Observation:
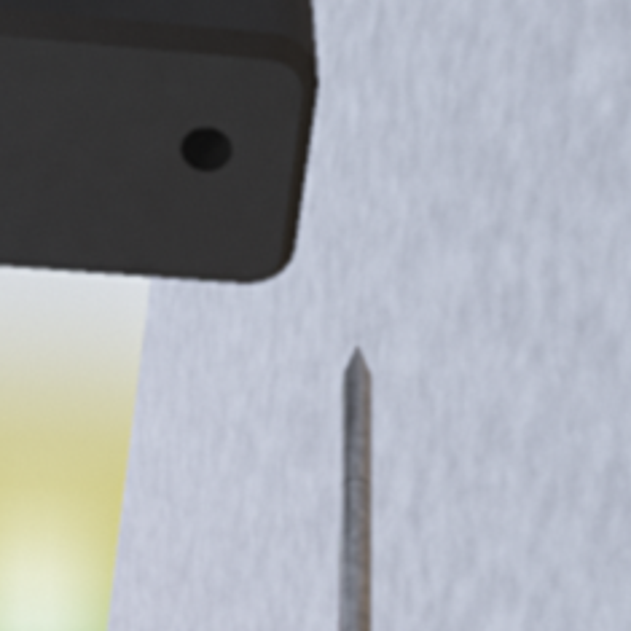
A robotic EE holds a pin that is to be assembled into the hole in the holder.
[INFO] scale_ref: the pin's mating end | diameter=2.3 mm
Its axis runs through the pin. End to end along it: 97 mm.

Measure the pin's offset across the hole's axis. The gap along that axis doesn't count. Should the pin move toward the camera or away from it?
toward
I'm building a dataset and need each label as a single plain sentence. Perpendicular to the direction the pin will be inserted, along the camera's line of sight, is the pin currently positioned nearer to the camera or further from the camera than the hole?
It is positioned further from the camera.
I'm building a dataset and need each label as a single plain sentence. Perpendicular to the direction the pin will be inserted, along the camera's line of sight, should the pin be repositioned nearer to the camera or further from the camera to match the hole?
It should be repositioned nearer to the camera.
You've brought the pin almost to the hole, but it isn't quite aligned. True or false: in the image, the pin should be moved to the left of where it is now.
True
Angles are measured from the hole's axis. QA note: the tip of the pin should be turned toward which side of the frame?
Left
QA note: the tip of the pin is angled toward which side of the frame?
Right
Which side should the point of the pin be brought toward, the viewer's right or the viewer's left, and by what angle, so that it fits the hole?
The viewer's left, 4°
